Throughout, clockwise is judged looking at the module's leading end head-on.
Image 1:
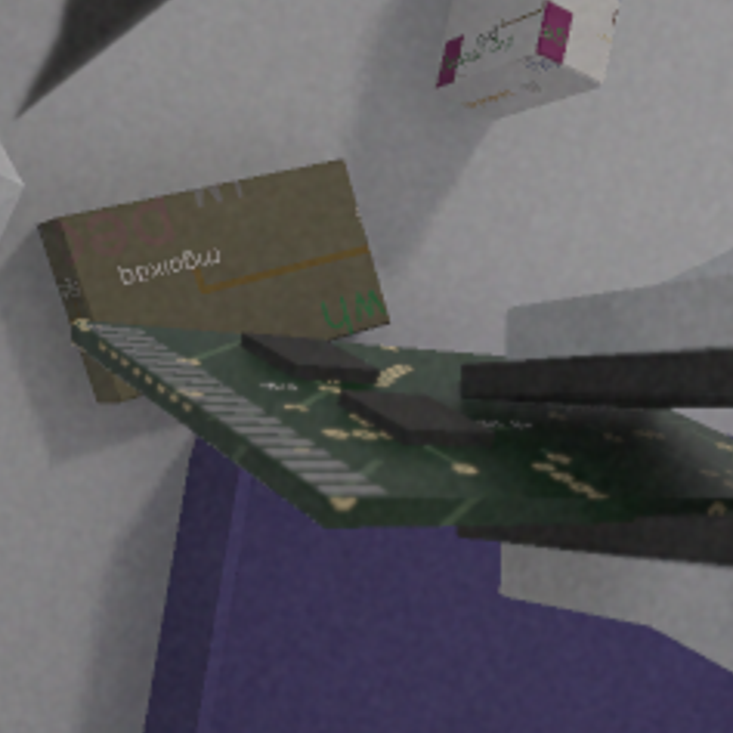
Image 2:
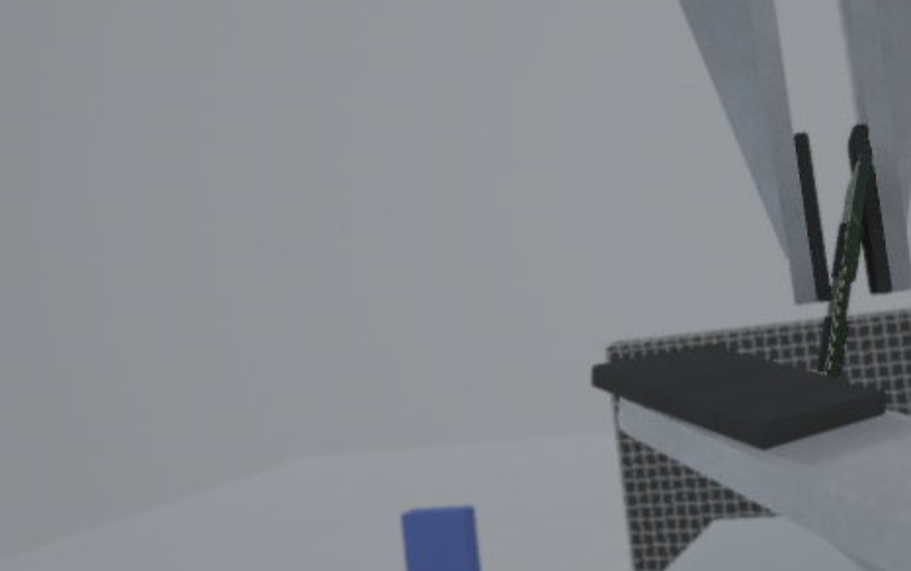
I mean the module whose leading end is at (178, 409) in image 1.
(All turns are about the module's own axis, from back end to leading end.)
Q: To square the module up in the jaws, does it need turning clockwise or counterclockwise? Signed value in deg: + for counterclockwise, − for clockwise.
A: 17

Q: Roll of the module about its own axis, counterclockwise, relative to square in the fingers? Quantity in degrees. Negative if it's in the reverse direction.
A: -17

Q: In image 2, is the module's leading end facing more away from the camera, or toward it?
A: Toward
